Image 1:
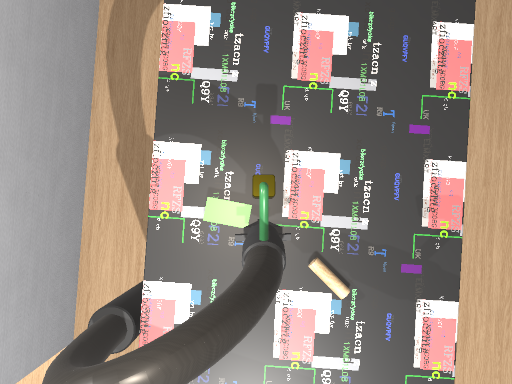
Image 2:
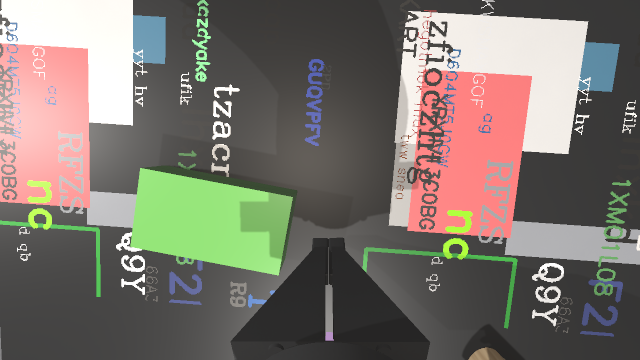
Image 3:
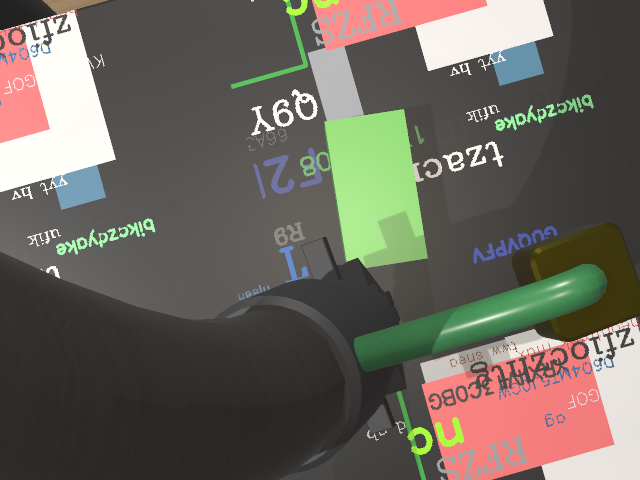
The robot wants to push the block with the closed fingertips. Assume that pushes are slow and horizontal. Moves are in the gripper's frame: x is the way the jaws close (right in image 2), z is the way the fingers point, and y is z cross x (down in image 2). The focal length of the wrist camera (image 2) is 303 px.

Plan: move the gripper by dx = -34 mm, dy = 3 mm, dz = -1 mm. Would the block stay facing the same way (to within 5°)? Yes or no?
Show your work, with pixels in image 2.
The push goes from (328, 242) to (271, 248).
In image 2, it goes mostly left.
The center of mass is at (218, 217).
The push's line passes below the center of mass.
Pushing left, below the center of mass, turns it clockwise.
Answer: No
